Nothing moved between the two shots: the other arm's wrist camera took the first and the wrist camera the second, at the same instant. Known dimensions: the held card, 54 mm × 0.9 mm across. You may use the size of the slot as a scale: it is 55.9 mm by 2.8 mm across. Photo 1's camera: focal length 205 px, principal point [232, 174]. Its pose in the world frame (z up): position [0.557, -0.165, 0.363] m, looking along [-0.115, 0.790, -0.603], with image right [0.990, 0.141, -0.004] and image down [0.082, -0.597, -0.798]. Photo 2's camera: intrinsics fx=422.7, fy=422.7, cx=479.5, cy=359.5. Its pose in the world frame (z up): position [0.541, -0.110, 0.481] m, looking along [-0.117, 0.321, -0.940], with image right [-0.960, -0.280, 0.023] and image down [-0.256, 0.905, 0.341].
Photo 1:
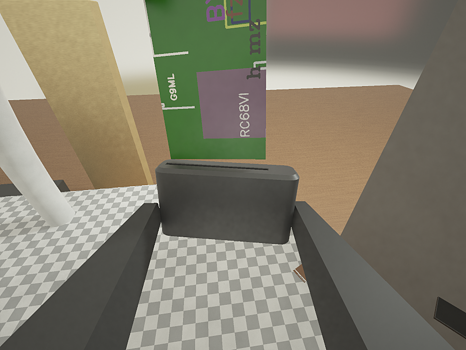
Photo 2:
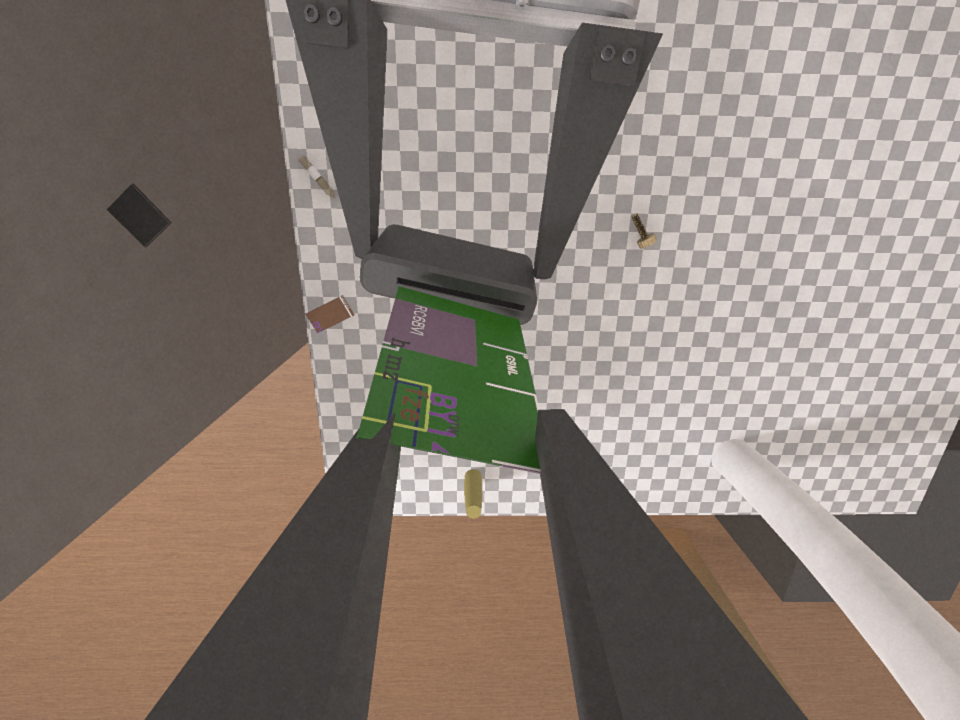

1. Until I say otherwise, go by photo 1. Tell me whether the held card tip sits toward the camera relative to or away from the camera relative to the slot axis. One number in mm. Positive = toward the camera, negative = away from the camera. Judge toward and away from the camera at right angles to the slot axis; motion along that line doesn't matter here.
-2.6
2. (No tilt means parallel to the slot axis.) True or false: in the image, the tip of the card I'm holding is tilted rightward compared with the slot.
True
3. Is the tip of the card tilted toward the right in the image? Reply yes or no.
yes
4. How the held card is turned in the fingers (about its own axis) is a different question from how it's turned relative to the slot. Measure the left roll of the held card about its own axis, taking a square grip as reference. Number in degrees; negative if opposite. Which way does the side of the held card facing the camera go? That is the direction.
18
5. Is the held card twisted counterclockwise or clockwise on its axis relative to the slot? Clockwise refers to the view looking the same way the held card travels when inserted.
Clockwise
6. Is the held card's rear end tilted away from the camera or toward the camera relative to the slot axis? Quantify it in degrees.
1° away
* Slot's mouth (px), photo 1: [216, 166]
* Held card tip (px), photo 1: [216, 159]
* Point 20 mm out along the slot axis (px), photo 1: [216, 129]
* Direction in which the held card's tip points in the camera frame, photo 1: [0.05, 0.93, 0.37]
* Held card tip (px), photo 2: [460, 303]
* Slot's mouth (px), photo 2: [461, 294]
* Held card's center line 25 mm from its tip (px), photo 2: [460, 334]
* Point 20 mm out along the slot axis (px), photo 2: [456, 317]
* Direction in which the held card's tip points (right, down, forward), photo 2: [-0.04, -0.58, 0.81]
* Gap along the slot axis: 3.3 mm
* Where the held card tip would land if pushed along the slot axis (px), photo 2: [461, 300]
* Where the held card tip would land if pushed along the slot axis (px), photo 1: [216, 164]
